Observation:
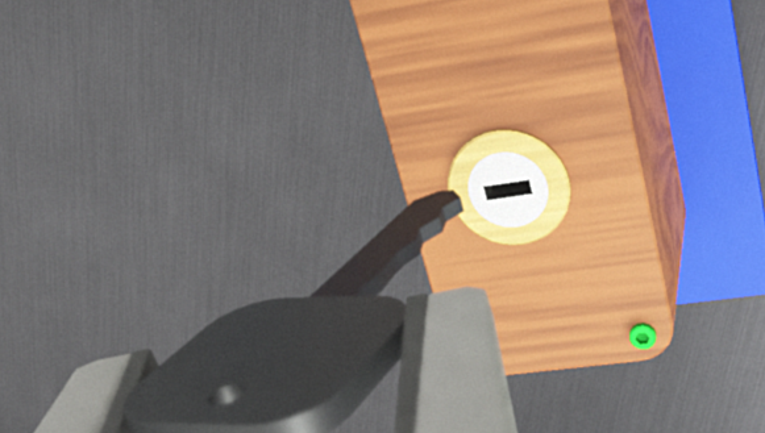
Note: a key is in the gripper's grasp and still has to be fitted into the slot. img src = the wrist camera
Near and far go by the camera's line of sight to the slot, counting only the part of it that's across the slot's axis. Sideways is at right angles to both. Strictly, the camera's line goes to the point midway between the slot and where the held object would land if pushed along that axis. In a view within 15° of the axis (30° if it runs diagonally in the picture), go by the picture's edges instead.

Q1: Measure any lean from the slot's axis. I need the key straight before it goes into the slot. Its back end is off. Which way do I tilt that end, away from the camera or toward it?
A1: Toward the camera.
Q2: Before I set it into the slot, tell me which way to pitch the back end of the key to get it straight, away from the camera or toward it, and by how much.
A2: Toward the camera by 7°
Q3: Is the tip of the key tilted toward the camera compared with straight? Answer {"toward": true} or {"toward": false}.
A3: {"toward": true}
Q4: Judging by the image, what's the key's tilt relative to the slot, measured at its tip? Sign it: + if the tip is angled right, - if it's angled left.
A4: 10°
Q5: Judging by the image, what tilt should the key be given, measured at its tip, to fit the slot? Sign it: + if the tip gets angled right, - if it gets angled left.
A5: -10°
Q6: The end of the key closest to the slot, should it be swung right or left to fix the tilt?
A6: It should be swung left.
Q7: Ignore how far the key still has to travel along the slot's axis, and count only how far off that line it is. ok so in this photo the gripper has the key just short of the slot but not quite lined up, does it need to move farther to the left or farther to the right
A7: farther to the right
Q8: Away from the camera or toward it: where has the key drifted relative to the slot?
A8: Toward it
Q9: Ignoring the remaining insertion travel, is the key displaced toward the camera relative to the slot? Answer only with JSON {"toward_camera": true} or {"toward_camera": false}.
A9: {"toward_camera": true}
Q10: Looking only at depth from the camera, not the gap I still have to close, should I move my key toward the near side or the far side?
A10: Toward the far side.
